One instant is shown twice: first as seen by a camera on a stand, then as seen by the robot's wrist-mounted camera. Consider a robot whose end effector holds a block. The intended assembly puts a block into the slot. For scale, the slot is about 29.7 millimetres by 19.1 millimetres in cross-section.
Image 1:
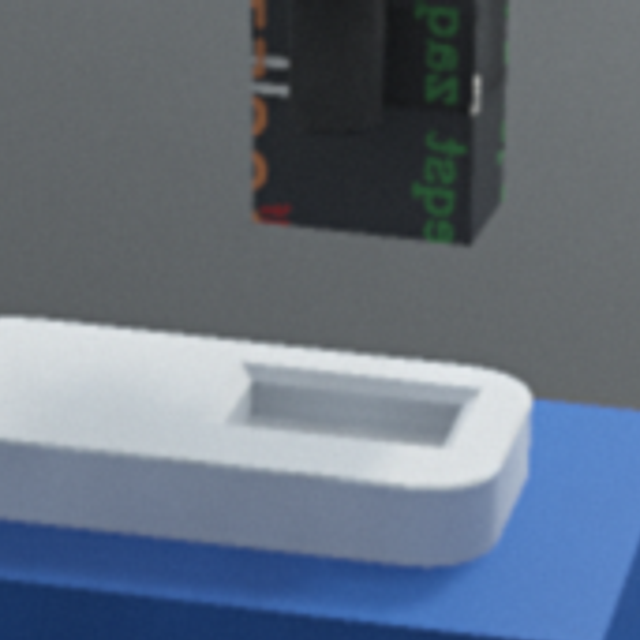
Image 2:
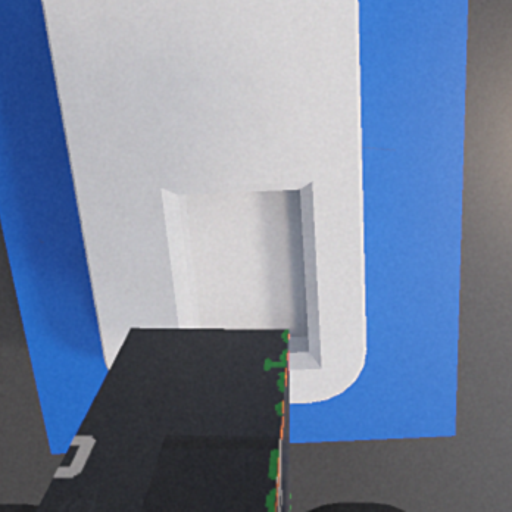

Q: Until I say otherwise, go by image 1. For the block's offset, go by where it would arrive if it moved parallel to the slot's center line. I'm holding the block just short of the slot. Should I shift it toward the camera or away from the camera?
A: I should shift it away from the camera.

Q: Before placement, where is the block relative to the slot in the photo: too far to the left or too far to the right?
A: It's too far to the right.

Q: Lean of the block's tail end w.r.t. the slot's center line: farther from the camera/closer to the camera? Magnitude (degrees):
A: closer, 1 degree

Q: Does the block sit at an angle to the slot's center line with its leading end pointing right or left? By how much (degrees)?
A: right, 1 degree

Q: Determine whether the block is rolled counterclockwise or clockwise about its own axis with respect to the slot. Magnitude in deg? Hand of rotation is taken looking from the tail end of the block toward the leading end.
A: clockwise, 3 degrees

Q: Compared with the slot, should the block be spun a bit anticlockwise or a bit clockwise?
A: anticlockwise

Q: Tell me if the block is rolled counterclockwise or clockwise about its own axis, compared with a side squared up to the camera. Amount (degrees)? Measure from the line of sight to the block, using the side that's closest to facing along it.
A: clockwise, 15 degrees
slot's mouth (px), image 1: (343, 404)
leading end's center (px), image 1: (379, 212)
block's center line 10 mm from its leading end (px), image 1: (380, 137)
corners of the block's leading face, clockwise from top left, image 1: (291, 178), (502, 201), (470, 247), (253, 222)
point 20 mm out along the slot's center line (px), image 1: (346, 261)
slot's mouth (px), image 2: (245, 283)
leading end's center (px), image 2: (215, 431)
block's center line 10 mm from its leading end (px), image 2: (200, 499)
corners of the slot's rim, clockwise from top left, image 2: (175, 199), (300, 193), (309, 359), (195, 364)
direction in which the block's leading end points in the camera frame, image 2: [0.01, -0.30, 0.95]
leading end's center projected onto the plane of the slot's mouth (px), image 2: (238, 308)
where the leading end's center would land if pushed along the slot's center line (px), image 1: (374, 412)
